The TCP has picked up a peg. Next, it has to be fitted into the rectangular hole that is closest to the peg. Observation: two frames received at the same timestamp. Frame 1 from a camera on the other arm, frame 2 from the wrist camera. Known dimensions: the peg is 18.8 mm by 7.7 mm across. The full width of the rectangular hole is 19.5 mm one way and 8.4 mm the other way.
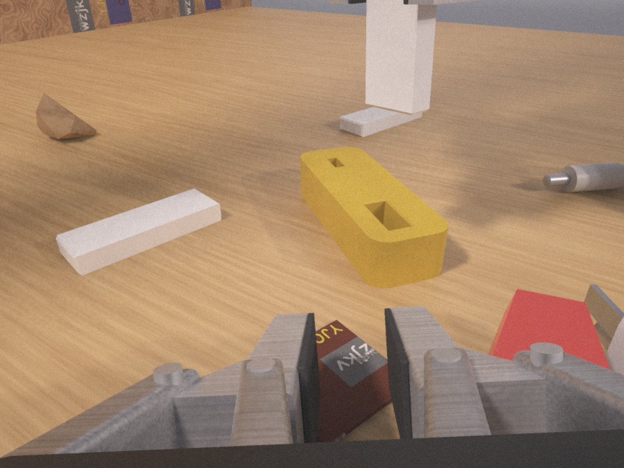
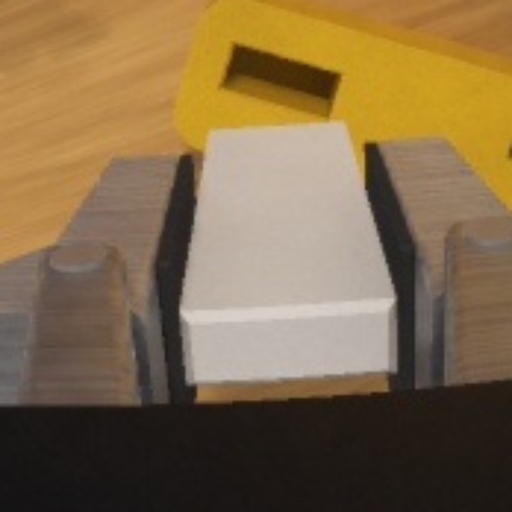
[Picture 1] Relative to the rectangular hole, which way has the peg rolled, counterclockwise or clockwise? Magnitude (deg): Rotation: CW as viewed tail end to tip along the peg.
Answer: Counterclockwise, 20 deg
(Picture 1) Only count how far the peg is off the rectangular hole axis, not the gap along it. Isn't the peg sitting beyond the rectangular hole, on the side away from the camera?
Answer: Yes
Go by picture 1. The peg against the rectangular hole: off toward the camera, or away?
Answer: away
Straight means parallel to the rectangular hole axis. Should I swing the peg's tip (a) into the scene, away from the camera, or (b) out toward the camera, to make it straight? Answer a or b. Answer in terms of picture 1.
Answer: a
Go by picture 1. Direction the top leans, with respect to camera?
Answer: Away from the camera.
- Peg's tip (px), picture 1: (396, 108)
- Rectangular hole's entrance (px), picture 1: (387, 213)
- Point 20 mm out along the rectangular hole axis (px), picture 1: (392, 158)
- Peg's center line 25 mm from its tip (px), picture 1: (400, 18)
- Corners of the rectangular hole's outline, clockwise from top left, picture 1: (363, 203), (385, 199), (412, 225), (389, 229)
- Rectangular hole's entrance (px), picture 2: (281, 82)
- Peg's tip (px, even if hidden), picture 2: (278, 150)
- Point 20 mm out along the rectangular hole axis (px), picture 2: (275, 113)
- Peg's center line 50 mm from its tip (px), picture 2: (288, 311)
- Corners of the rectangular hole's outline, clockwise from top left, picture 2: (234, 44), (342, 75), (328, 120), (221, 88)
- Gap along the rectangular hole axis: 35.4 mm
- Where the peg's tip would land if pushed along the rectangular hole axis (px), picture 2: (288, 88)
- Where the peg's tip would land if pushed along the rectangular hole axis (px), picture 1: (387, 211)
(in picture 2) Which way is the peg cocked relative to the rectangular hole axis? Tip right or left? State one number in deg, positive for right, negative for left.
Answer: -4
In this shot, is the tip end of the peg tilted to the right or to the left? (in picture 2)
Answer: It's tilted to the left.
